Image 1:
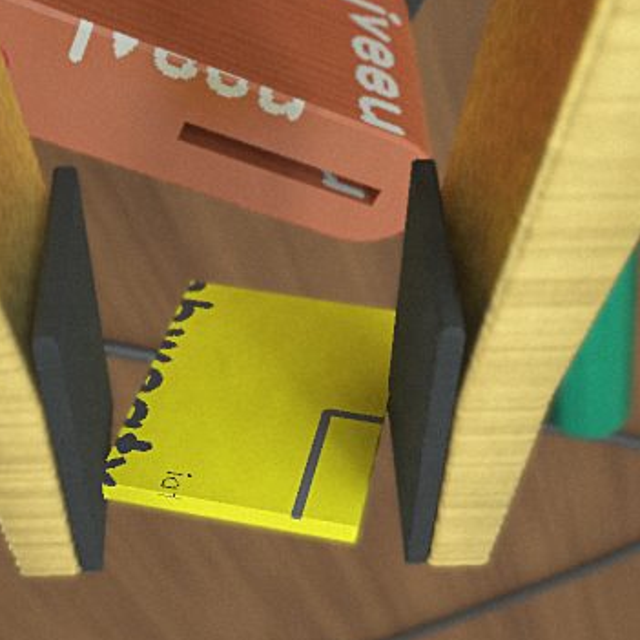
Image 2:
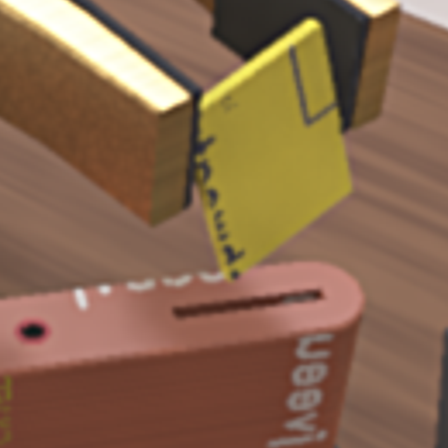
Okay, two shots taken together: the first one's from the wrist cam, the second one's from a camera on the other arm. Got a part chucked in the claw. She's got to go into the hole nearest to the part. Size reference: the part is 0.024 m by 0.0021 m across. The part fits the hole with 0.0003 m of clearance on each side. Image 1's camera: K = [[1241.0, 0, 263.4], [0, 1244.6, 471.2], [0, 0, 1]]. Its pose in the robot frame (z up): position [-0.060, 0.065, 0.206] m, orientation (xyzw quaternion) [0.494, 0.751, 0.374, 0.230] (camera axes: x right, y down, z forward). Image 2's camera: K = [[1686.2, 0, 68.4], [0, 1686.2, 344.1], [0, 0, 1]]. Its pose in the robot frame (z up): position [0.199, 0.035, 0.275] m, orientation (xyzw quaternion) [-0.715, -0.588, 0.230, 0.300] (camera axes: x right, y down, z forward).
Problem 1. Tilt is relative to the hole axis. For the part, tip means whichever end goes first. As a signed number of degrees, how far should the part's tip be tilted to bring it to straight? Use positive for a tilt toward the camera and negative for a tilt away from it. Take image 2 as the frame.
+6°

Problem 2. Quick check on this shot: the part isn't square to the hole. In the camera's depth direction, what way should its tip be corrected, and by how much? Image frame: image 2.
Toward the camera, 6°

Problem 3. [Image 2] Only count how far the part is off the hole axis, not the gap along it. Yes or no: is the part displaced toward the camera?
Yes

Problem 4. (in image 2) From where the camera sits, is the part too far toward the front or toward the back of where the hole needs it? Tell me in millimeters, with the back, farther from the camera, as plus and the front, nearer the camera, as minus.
-2.3 mm

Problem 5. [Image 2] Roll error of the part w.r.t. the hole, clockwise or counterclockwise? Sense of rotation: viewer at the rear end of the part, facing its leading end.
Counterclockwise

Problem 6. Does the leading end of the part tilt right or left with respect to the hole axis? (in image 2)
Right

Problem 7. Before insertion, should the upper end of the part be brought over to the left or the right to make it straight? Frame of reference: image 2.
right
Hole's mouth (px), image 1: [281, 165]
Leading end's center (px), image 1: [298, 303]
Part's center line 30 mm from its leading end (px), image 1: [229, 497]
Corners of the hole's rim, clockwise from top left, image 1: [185, 121], [382, 190], [371, 206], [176, 139]
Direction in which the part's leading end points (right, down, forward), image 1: [0.23, -0.68, 0.69]
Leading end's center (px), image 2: [288, 233]
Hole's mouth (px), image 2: [249, 303]
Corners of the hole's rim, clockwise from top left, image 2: [171, 307], [321, 288], [326, 299], [175, 319]
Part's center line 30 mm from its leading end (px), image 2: [251, 80]
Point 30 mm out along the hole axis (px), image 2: [270, 154]
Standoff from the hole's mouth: 17.5 mm
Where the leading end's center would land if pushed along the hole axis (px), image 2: [275, 317]
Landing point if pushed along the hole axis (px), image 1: [292, 197]

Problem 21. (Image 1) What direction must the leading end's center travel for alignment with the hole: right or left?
Left

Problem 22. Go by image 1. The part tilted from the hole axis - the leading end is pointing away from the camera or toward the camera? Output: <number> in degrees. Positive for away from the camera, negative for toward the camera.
9

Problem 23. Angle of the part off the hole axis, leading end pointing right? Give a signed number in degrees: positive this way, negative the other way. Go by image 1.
14

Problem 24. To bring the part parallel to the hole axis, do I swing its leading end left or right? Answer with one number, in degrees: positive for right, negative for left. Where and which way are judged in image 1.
-14
